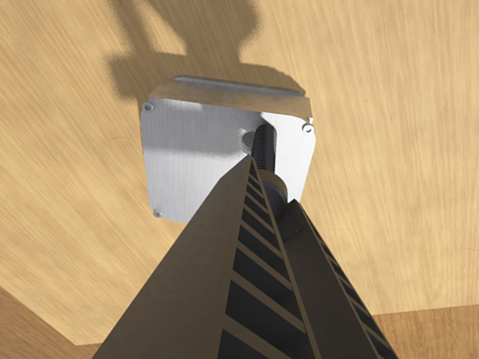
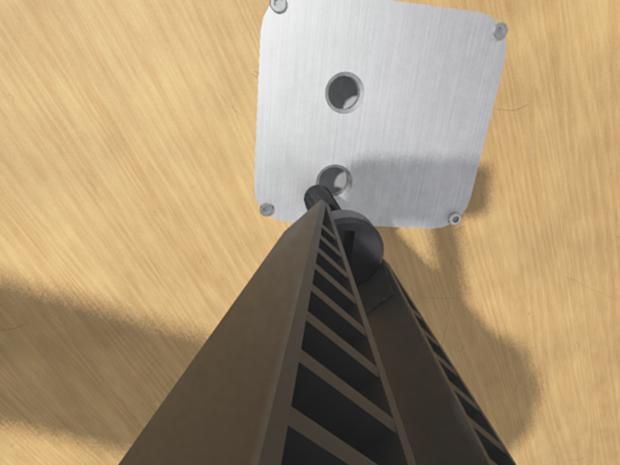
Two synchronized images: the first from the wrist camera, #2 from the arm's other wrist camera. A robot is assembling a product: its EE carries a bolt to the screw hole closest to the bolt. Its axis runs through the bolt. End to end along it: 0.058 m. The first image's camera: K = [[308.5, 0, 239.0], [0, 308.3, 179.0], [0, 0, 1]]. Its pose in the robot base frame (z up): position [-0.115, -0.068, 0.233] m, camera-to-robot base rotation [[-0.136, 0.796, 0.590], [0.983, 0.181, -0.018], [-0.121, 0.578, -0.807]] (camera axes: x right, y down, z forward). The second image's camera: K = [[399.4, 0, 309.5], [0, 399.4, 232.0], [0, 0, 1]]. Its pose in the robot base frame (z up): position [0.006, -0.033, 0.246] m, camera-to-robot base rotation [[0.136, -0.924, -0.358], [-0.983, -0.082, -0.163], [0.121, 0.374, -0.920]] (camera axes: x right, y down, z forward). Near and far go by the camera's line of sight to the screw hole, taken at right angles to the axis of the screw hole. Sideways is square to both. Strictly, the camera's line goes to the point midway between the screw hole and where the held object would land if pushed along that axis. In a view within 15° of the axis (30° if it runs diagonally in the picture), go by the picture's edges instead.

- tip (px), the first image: (265, 133)
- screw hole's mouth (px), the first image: (252, 143)
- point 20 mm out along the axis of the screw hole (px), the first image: (248, 162)
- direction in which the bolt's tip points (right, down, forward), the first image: [0.12, -0.58, 0.80]
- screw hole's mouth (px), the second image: (334, 182)
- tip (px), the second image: (317, 197)
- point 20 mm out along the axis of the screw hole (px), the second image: (343, 196)
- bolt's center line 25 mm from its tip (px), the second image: (327, 217)
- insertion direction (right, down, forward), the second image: [-0.12, -0.37, 0.92]
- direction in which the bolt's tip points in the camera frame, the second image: [-0.12, -0.37, 0.92]
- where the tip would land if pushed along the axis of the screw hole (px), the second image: (317, 197)
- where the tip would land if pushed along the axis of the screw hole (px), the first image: (265, 133)
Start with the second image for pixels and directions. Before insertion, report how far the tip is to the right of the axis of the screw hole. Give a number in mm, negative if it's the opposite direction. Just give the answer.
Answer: -9.2
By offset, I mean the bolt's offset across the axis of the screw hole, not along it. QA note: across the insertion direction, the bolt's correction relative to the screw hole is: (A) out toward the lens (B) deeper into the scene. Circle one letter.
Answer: A
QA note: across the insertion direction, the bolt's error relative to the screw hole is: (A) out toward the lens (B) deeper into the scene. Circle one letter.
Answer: B
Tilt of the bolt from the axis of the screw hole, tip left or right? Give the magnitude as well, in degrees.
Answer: 0°
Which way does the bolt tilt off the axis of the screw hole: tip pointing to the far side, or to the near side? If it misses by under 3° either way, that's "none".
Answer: none
